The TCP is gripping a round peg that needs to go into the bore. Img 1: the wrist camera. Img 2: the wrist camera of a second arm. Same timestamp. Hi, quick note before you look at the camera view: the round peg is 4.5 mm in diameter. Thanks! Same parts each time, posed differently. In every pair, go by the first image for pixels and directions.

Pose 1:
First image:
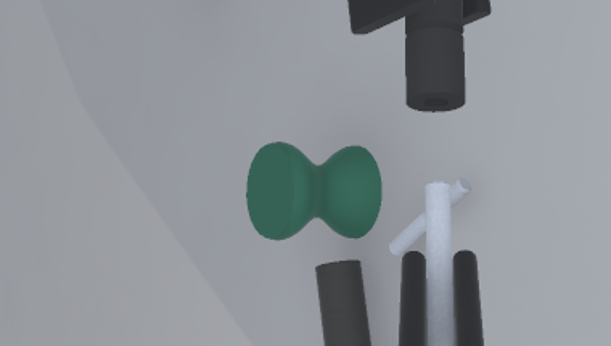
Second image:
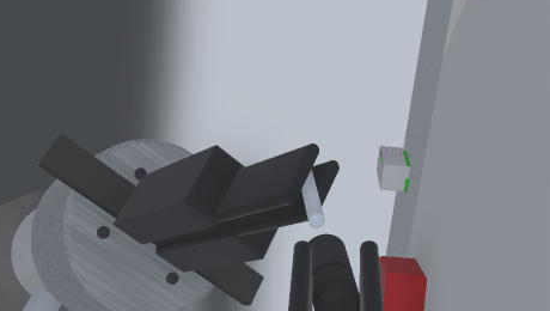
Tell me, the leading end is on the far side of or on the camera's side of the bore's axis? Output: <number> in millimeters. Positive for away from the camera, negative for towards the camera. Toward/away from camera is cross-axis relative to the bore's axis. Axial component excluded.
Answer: 0

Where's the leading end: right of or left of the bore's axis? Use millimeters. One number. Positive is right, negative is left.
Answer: 0

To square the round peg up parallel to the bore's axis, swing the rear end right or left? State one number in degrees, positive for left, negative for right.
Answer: 0
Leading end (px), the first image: (437, 182)
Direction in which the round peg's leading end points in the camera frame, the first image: [-0.02, -0.95, 0.32]
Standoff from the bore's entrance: 15 mm

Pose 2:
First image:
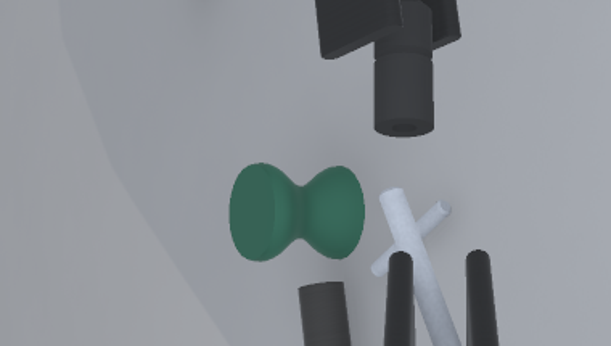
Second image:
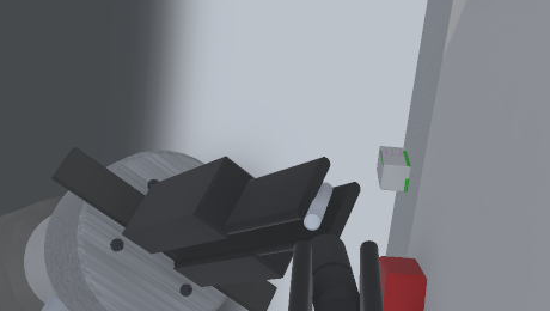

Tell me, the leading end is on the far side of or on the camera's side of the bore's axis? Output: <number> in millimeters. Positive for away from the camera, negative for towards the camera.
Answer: 0

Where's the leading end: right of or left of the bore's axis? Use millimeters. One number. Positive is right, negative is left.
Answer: -3

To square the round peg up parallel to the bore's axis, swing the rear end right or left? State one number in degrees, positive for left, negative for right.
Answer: 19
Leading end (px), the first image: (389, 190)
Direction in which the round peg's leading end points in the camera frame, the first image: [-0.35, -0.88, 0.32]
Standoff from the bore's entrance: 11 mm

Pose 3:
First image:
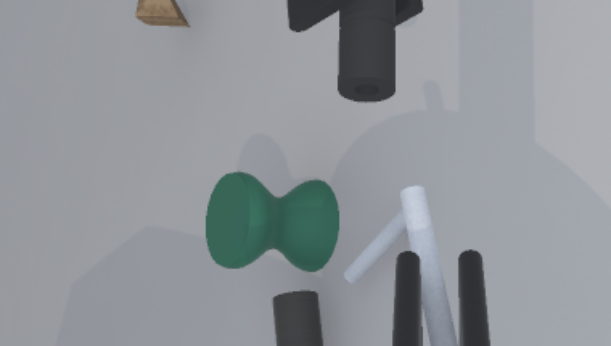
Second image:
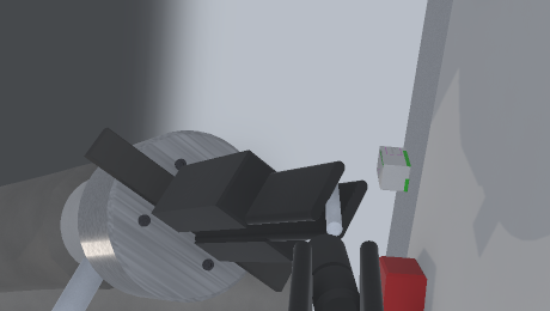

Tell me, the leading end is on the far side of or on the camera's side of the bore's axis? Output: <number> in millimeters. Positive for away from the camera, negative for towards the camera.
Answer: -1

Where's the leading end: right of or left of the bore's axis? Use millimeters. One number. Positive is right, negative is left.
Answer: 8

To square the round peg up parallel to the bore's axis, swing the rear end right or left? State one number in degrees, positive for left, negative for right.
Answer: 10
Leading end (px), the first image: (411, 187)
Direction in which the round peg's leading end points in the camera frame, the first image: [-0.19, -0.88, 0.43]
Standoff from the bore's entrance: 20 mm

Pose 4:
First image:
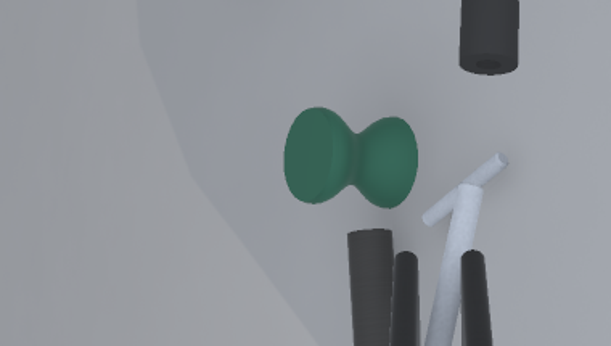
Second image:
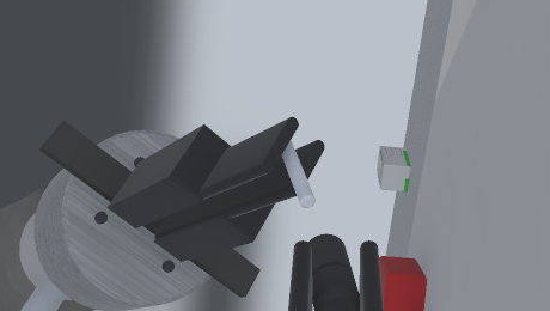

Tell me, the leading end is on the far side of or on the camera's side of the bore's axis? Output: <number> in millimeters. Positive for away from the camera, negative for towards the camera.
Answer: 0

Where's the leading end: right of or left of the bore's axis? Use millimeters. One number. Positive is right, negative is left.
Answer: -2

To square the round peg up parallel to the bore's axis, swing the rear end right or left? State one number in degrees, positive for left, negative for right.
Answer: -10
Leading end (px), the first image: (471, 184)
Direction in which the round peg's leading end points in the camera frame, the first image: [0.22, -0.93, 0.30]
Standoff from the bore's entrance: 23 mm

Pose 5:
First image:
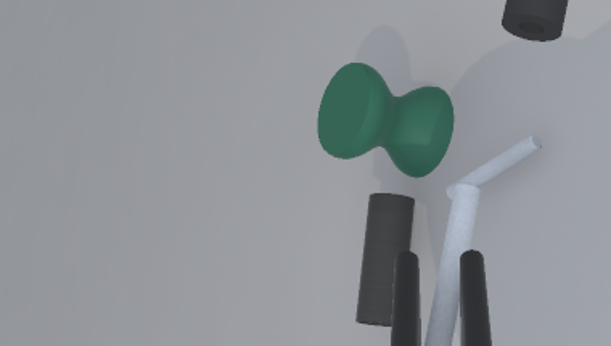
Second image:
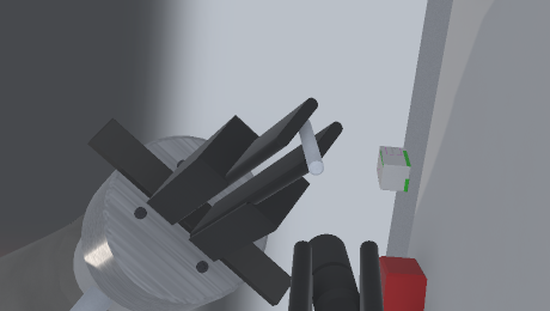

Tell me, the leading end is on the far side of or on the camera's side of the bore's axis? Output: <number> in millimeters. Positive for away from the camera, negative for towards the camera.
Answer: 8

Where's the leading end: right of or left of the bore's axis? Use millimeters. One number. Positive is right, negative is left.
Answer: -5

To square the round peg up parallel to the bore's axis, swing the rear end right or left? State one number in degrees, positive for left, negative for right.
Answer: 2
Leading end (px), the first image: (468, 184)
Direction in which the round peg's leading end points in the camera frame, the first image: [0.20, -0.92, 0.33]
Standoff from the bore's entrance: 28 mm

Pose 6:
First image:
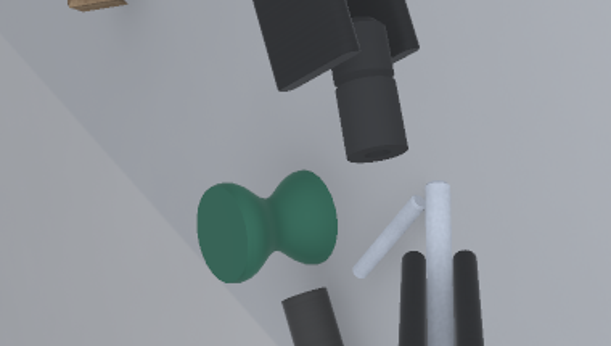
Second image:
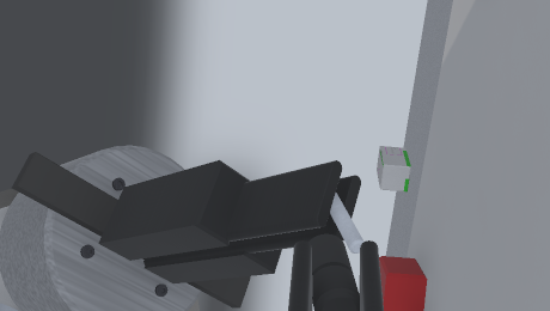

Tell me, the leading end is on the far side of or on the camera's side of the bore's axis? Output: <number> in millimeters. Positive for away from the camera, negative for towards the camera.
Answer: 4

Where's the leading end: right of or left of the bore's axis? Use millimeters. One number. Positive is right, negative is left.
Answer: 9

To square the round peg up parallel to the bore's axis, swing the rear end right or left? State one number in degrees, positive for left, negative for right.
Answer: -10
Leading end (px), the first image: (437, 182)
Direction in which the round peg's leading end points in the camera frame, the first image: [-0.02, -0.95, 0.32]
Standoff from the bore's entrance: 6 mm
